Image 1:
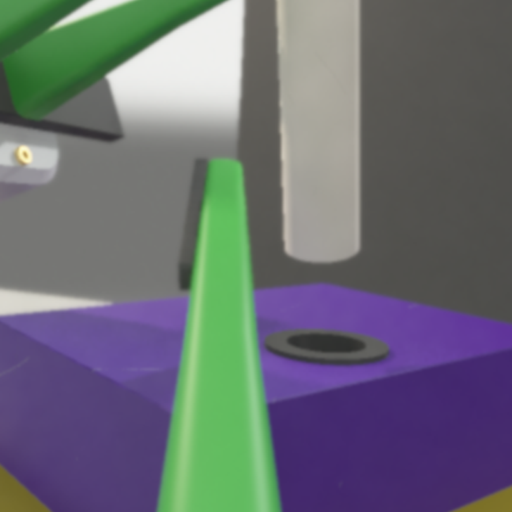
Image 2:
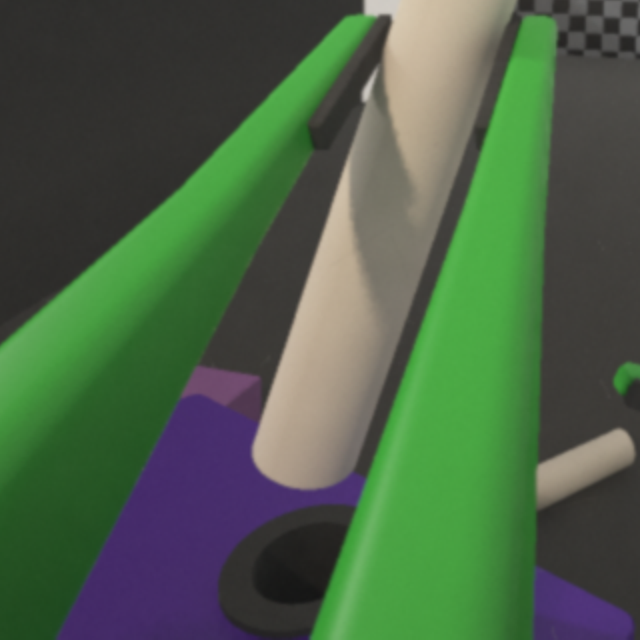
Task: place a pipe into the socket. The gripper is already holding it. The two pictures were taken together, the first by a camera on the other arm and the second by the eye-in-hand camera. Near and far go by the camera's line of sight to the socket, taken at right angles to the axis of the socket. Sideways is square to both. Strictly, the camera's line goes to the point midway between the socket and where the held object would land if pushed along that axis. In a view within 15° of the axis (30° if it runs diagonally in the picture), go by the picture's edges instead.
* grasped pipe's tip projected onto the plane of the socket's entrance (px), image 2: [304, 570]
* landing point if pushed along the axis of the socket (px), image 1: [317, 341]
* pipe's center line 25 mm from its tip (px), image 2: [352, 314]
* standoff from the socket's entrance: 21.3 mm
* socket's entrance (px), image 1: [326, 342]
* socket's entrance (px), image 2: [310, 560]
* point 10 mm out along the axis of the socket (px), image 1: [328, 298]
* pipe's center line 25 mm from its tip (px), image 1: [320, 139]
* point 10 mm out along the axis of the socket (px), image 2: [311, 506]
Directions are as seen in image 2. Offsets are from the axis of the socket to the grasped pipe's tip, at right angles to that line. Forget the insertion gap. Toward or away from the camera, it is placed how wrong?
Too much toward the camera
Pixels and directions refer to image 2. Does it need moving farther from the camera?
Yes.
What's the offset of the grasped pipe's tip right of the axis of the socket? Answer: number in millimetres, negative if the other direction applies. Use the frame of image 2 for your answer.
-0.9
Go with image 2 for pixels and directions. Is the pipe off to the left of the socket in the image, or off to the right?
It's off to the left.
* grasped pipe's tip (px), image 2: [306, 452]
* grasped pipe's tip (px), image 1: [321, 247]
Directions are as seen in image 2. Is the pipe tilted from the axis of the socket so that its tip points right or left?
left
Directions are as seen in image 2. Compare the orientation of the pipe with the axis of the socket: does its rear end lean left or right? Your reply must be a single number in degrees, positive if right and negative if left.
16
